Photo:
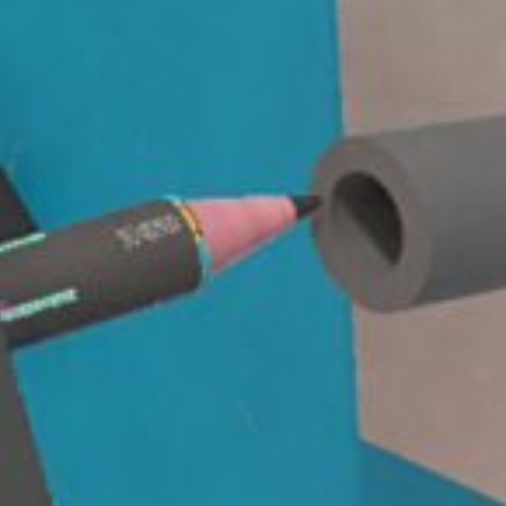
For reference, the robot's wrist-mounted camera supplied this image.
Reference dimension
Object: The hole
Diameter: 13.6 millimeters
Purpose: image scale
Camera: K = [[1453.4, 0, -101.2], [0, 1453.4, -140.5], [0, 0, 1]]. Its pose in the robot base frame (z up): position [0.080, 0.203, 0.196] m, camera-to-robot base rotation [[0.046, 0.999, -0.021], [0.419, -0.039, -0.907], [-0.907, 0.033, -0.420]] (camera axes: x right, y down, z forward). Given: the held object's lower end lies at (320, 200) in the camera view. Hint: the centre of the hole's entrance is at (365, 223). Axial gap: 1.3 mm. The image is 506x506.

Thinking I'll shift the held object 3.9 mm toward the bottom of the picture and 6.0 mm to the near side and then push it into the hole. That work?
No. Swing the held object's back end 6.4° toward the top of the picture and 8.2° to the near side, pivoting on its leading end. Then make that move, and push it straight in.

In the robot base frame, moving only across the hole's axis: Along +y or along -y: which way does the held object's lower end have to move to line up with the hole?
+y

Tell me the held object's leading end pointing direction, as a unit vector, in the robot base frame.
[-0.15, 0.10, -0.98]

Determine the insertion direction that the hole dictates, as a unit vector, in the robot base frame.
[0.00, 0.00, -1.00]
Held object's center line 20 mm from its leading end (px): (191, 240)
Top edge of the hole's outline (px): (352, 171)
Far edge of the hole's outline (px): (331, 229)
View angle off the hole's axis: 49.4°
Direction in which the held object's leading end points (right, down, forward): [0.93, -0.18, 0.32]
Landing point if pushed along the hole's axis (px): (328, 199)
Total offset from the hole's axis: 7.1 mm
